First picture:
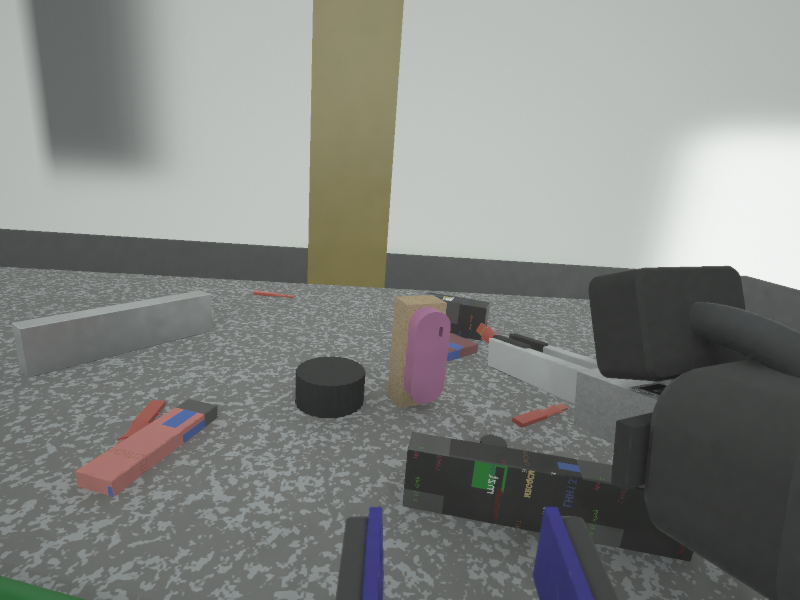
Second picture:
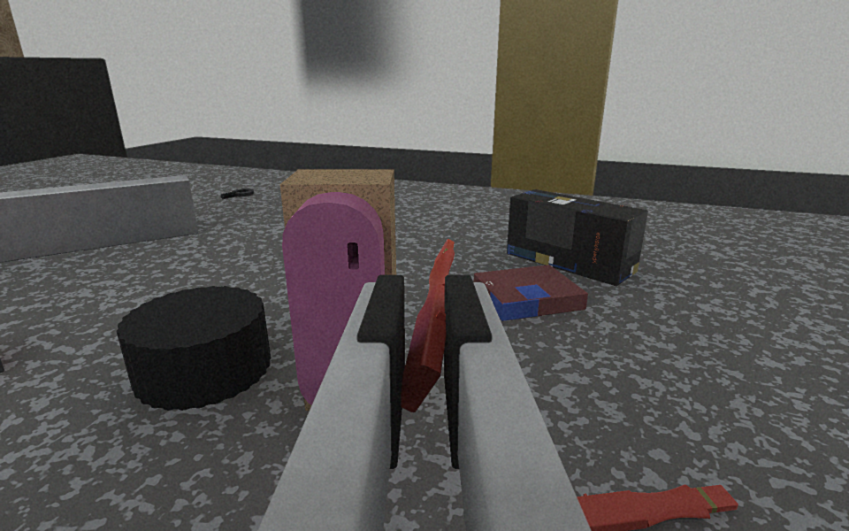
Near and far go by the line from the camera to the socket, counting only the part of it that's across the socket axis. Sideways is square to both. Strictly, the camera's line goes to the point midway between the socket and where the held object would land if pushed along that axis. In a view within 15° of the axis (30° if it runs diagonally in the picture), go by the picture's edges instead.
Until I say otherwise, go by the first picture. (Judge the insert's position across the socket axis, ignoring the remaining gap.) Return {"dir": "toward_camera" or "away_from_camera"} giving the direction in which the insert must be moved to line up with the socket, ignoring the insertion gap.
{"dir": "toward_camera"}
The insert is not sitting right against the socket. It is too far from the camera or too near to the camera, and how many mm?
Too far from the camera, by 18.2 mm.
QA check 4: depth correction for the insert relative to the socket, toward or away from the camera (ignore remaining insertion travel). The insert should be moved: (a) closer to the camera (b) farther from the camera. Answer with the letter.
a
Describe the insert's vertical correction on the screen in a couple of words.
Move it down
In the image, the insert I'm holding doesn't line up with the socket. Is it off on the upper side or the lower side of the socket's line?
upper
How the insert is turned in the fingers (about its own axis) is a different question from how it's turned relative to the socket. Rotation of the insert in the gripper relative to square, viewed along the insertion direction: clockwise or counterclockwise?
Clockwise
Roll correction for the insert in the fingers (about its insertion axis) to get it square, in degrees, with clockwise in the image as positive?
-27°
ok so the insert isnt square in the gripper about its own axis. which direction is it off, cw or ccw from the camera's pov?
cw
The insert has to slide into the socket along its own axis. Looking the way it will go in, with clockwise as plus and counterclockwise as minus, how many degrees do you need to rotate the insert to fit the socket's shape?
-28°
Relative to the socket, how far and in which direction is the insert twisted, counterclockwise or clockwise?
It's twisted 28° clockwise.
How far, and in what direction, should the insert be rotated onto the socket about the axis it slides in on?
28 degrees counterclockwise
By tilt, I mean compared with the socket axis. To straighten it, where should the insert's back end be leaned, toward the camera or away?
It should be leaned away from the camera.
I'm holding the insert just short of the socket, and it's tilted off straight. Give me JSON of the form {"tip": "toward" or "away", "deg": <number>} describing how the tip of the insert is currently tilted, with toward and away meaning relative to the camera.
{"tip": "away", "deg": 4}
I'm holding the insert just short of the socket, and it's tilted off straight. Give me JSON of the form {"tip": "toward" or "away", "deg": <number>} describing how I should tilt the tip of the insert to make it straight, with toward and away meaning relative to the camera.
{"tip": "toward", "deg": 4}
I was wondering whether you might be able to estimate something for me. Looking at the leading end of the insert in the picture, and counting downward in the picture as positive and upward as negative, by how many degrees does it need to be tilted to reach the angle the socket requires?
+7°
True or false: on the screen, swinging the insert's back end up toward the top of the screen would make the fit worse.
False
